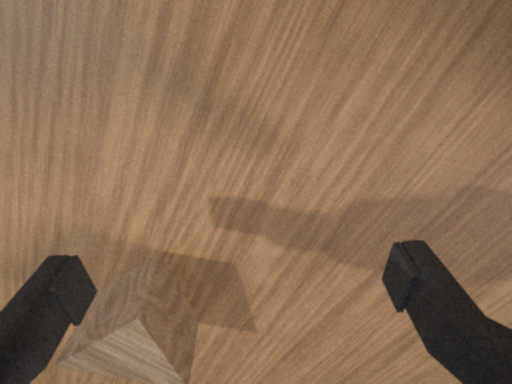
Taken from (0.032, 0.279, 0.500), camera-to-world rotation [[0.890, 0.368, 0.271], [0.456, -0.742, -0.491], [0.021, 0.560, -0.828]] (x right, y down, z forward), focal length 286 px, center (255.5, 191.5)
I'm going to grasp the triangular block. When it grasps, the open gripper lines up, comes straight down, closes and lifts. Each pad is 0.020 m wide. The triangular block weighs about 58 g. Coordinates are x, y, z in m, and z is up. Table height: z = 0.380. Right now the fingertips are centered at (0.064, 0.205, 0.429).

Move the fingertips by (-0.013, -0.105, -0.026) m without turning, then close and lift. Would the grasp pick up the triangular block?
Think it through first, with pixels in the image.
Open fingertips: (57, 337) and (234, 330)
Their height above the table: 0.023 m
Way in: clear.
The fingers overlap it by 0.019 m from their tips.
Width at the pads: 0.063 m
Once gripped, the pads press on it about 5° from head-on.
Weight: about 58 g
Center of mass: (141, 323), 0.010 m horizontally from the middle of where it's gripped
The pads can hold that.
Answer: Yes
